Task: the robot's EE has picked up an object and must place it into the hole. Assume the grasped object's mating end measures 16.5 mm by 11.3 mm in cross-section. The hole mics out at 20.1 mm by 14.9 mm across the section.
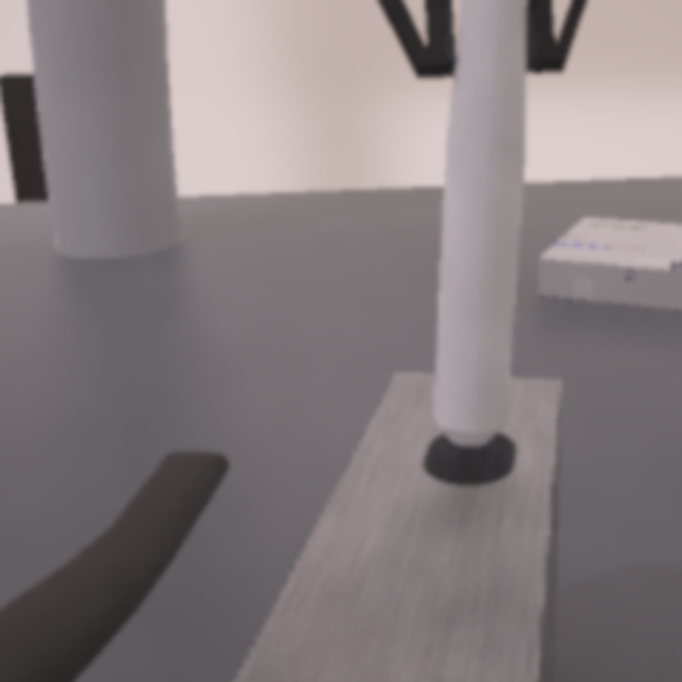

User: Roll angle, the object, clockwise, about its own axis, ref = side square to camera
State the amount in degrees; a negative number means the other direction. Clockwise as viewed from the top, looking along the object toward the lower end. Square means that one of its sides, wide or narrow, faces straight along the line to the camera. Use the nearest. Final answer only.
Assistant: -4
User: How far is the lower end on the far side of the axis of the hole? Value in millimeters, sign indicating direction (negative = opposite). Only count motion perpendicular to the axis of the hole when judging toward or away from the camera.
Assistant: -3
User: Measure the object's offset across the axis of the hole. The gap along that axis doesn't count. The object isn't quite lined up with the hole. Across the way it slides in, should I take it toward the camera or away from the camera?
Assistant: away
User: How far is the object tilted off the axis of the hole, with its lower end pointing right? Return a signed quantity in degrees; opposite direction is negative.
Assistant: -3
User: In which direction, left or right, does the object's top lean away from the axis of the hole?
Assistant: right
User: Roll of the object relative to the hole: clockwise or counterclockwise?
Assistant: counterclockwise
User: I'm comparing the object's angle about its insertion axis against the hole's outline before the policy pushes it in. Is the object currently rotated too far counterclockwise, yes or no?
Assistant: Yes.
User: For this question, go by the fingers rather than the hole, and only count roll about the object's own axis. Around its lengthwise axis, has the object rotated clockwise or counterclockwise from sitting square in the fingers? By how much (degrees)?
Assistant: clockwise, 2°
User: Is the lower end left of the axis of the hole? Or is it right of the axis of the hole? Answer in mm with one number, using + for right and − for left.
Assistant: 0
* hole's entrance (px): (470,455)
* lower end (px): (468,431)
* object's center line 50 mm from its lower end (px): (487,115)
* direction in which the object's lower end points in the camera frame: [-0.05, 0.95, 0.30]
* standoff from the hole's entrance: 6 mm
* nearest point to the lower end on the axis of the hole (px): (470,422)
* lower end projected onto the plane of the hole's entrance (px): (468,464)
